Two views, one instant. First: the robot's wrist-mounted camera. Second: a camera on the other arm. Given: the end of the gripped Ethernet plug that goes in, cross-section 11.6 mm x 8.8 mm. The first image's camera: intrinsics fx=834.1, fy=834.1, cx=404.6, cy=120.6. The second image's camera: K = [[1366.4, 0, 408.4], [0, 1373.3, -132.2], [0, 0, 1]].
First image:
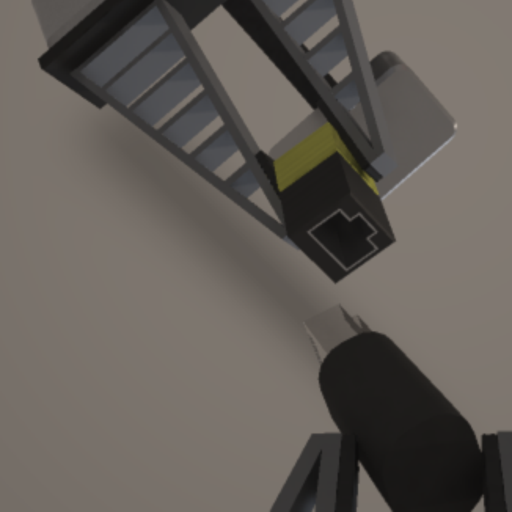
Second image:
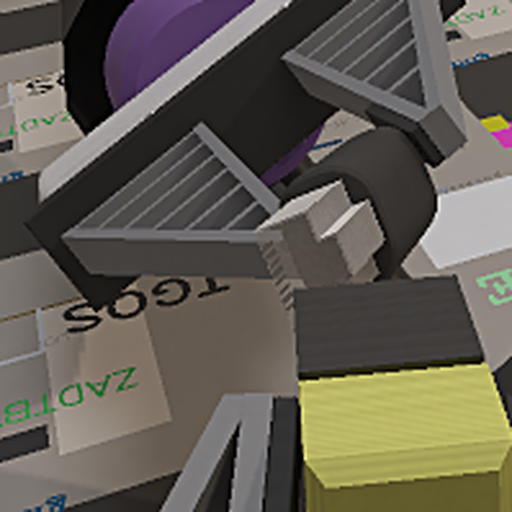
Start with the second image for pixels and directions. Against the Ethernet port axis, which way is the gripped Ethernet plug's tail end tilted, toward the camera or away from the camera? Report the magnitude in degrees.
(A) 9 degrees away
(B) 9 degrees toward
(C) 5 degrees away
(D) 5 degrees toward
A

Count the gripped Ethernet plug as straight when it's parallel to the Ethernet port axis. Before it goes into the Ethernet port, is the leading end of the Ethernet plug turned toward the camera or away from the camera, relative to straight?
toward

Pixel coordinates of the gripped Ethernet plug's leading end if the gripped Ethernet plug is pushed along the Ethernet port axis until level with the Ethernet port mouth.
[308, 377]

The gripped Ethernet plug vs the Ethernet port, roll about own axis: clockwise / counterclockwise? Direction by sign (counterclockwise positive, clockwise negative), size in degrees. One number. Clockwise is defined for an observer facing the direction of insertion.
-21

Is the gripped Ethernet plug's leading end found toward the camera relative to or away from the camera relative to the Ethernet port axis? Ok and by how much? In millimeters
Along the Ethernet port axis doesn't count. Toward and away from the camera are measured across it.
away, 0.5 mm

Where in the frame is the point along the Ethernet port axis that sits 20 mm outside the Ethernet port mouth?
[361, 271]

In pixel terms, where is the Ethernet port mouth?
[378, 360]

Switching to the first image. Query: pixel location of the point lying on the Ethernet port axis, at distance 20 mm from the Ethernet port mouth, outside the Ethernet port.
[362, 308]

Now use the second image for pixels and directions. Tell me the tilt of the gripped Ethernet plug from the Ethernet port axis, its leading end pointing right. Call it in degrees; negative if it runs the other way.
-18

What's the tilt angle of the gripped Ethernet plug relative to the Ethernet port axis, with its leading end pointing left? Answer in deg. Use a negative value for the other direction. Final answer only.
18

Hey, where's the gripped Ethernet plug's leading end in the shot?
[299, 271]

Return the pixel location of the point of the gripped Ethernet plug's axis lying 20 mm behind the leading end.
[346, 224]

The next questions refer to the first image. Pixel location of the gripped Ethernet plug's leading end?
[331, 341]

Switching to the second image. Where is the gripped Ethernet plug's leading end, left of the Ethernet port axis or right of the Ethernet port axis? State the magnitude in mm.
left, 6.6 mm

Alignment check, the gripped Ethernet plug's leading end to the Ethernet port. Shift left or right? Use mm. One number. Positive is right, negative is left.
6.6

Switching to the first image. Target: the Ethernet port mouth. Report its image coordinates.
[343, 240]

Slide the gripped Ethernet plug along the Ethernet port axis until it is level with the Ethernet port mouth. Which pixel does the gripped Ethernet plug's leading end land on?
[313, 256]
